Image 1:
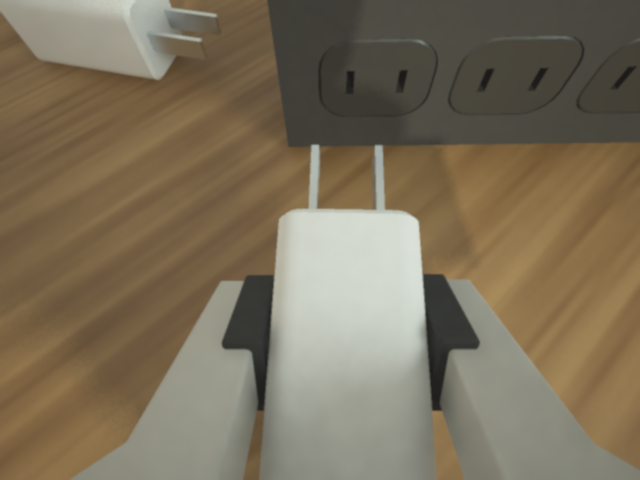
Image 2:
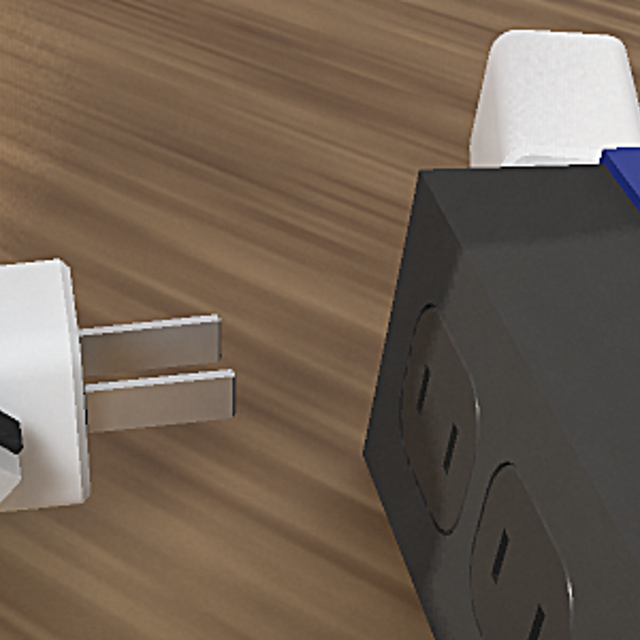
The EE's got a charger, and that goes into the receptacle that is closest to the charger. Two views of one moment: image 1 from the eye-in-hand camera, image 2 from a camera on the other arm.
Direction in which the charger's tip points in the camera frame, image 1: [0.03, -0.93, 0.36]
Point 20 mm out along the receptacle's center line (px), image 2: [277, 424]
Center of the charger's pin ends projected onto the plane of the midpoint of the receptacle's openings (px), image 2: [424, 358]
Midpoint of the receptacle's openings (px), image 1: [375, 82]
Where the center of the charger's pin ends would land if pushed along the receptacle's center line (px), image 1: [343, 70]
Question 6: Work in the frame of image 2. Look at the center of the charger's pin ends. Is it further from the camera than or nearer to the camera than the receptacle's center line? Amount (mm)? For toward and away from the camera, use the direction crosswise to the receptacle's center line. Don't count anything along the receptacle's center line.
Further, 5 mm
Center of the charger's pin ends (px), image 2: [227, 365]
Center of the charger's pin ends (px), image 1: [346, 152]
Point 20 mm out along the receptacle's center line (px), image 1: [381, 144]
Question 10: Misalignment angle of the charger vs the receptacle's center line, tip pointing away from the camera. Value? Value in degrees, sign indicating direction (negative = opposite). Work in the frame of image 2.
-4.9
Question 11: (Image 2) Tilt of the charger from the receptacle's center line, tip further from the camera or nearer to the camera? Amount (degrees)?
Nearer, 4.9°
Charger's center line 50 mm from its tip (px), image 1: [344, 417]
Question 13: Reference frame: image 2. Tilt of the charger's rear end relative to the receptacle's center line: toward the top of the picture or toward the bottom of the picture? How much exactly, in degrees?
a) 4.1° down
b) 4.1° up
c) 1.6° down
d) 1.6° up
a
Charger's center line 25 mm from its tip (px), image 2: [31, 386]
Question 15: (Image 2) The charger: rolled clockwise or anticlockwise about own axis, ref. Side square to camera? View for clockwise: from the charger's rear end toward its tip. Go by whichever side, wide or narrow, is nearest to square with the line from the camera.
Clockwise
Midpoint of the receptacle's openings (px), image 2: [436, 418]
